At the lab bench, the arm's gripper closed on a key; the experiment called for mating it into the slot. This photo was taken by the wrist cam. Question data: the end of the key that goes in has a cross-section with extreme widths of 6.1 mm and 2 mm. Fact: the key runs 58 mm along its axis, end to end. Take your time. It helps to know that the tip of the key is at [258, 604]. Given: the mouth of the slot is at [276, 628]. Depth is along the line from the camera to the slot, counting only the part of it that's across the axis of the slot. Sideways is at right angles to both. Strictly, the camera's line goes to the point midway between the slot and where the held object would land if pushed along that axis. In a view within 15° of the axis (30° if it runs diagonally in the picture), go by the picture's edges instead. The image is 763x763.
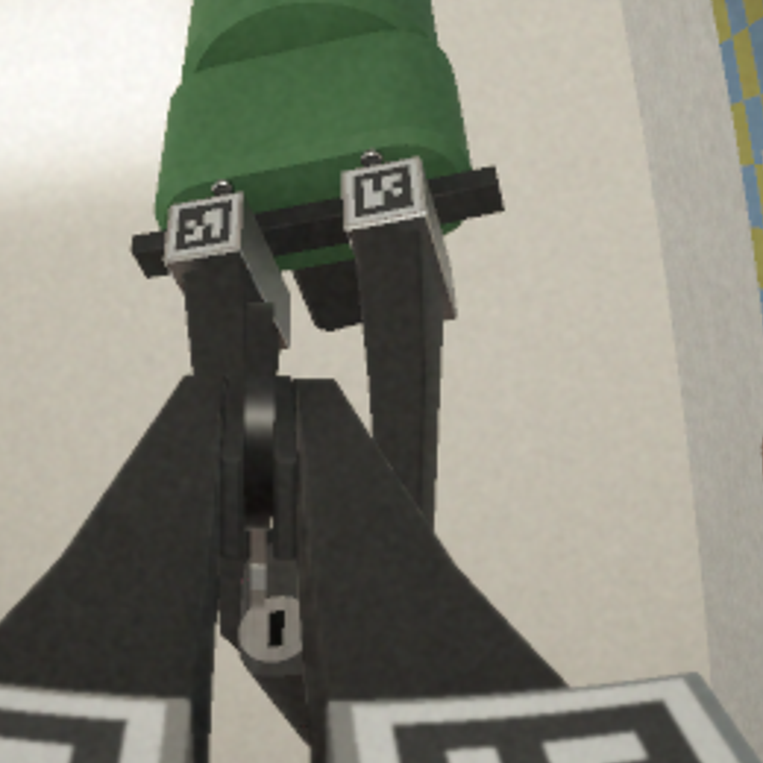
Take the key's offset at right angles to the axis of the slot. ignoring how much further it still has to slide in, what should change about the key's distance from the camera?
make it farther

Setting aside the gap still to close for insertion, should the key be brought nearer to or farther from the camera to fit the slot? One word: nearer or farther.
farther

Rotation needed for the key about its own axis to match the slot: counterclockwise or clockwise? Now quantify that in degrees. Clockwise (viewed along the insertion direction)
clockwise, 2.8°

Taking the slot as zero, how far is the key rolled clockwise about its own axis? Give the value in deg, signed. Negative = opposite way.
-2.8

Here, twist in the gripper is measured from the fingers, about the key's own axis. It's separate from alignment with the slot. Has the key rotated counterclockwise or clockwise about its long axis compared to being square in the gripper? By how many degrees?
0.0°

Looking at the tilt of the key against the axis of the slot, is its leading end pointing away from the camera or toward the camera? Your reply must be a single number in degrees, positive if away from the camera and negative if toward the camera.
9.9

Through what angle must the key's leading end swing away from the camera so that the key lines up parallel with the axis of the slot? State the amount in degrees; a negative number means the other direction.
-9.9

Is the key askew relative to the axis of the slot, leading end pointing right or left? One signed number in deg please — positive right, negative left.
-15.2

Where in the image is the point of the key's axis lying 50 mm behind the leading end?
[259, 386]

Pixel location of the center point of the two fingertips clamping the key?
[259, 418]

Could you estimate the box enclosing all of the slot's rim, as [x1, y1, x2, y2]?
[267, 610, 284, 647]

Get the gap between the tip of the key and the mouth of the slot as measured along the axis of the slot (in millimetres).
10.8 mm

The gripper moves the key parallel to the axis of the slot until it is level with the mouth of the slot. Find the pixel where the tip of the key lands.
[280, 637]

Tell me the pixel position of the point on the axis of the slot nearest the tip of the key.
[254, 595]

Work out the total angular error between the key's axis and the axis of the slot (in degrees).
18.1°
